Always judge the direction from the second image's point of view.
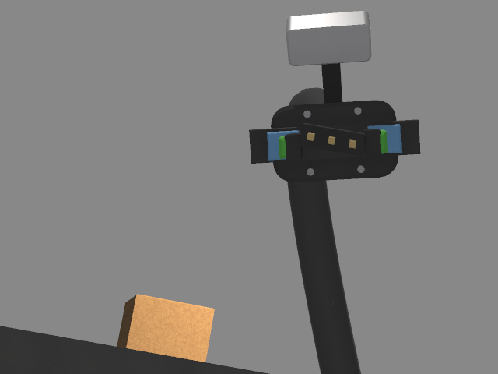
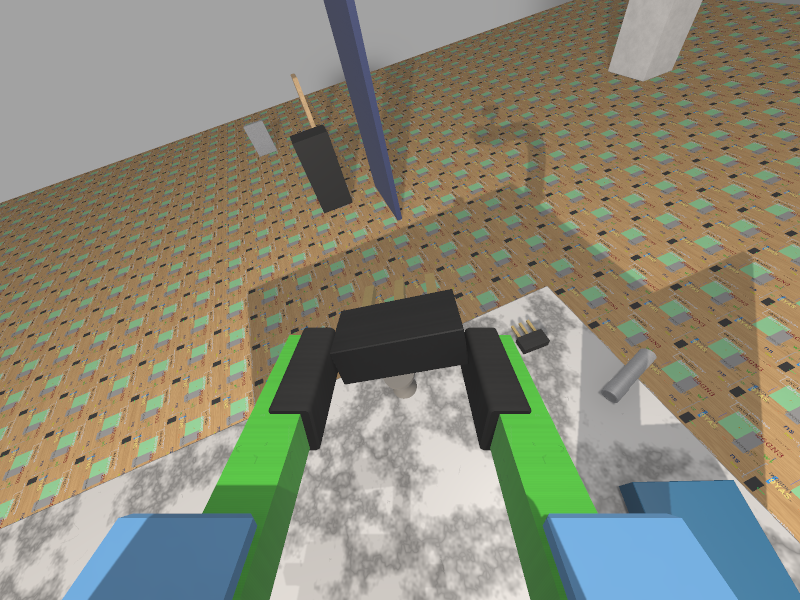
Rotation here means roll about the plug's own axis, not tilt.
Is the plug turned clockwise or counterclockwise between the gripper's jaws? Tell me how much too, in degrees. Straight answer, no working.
counterclockwise, 13 degrees

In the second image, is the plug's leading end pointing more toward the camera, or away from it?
away
